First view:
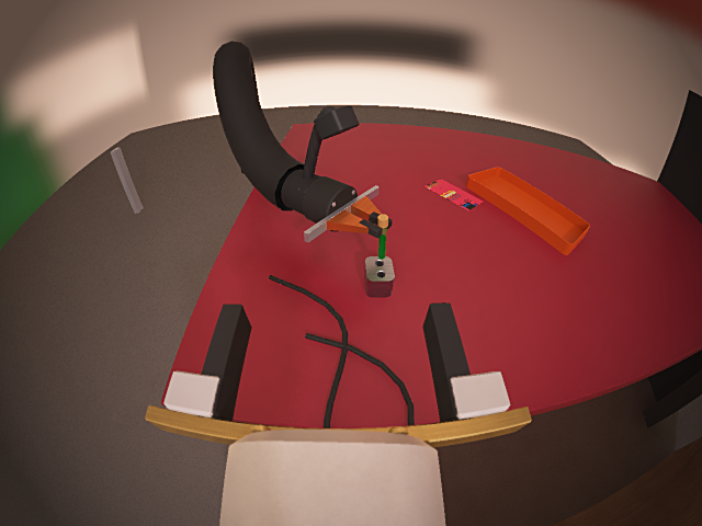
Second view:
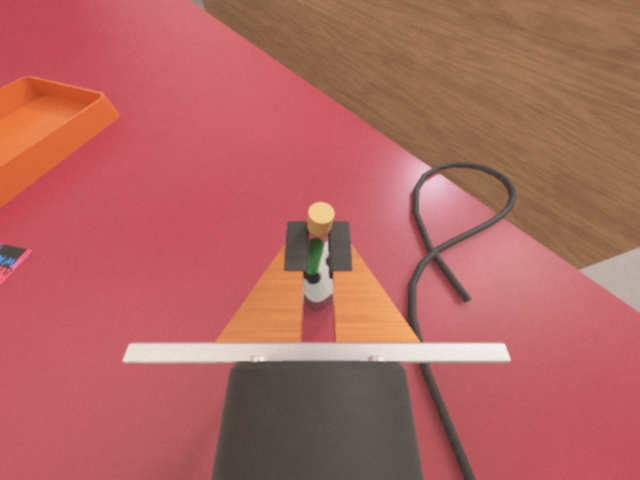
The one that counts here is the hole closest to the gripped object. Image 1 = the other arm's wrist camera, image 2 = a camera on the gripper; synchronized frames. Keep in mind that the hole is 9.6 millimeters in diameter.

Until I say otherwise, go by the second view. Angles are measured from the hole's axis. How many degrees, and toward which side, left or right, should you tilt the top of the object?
5 degrees, left

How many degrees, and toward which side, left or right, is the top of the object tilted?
5 degrees, right

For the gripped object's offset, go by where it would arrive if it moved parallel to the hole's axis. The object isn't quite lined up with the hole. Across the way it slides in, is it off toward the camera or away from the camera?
away

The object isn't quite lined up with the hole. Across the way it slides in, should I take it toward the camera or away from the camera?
toward
